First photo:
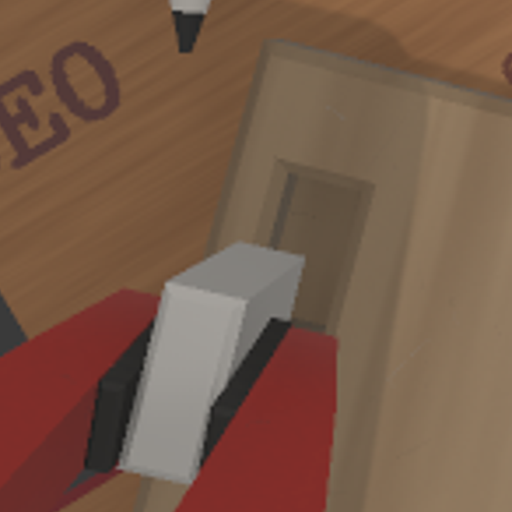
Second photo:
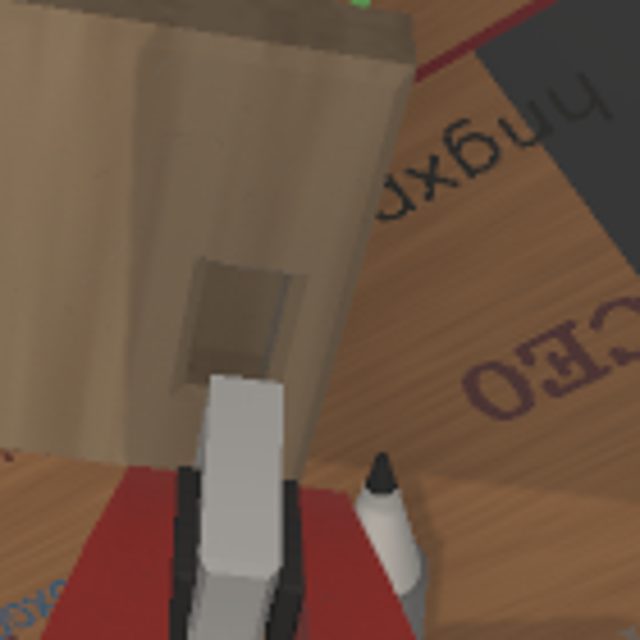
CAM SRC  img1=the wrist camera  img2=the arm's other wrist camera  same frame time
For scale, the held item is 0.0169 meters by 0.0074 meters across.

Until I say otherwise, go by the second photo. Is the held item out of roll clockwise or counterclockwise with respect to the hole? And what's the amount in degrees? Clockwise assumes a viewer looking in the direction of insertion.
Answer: Counterclockwise, 1 degree
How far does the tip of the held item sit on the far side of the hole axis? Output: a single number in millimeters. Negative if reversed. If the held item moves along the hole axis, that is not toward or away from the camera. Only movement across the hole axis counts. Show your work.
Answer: The second photo: tip at (235, 430), hole at (235, 339)
The first photo: tip at (255, 323), hole at (302, 258)
Let g be the gap along the axis, d the offset away from the second photo's camera, and s the offset to the right in the second photo
s ≈ 0.5 mm
In the second photo it looks 9.6 mm out along the axis: 0.66 g + 0.75 d = 9.6
In the first photo it looks 8.0 mm out along the axis: 0.26 g - 0.67 d + 0.7 s = 8.0
Solving: g = 19.1 mm, d = -4.0 mm
Answer: -4.0
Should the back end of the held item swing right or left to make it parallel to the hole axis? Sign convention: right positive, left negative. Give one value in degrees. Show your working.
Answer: Tip at (235, 430)
20 mm back along its center line: (228, 576)
If it were straight, that would be at (228, 576)
The difference has a component of 0.0 px right
At about 10.36 px/mm, that's 0.0 / 10.36 = 0.0 mm
Its back end leans asin(0.0 / 20) = 0° that way
Answer: 0
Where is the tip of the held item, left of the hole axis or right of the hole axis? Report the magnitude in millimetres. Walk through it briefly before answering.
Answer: Tip at (235, 430), hole at (235, 339)
Gap along the axis ≈ 19.3 mm
Pushed straight in, it lands at (241, 313)
Its miss has a component of 4.0 px right
Scale that way ≈ 8.62 px/mm
Offset = 4.0 / 8.62 = 0.5 mm
Answer: Right, 0.5 mm
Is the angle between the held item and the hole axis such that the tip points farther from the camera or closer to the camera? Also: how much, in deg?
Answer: 0 degrees
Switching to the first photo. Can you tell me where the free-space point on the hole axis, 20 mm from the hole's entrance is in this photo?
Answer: (262, 287)
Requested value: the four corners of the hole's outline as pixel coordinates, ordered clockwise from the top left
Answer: (285, 174), (360, 193), (319, 342), (244, 323)
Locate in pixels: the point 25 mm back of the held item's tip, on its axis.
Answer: (183, 383)
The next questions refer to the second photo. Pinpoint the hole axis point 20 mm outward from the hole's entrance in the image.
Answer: (229, 462)
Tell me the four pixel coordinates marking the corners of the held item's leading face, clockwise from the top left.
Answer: (219, 375), (272, 382), (250, 482), (200, 475)
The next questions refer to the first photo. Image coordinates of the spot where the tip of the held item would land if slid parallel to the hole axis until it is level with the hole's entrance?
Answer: (294, 290)
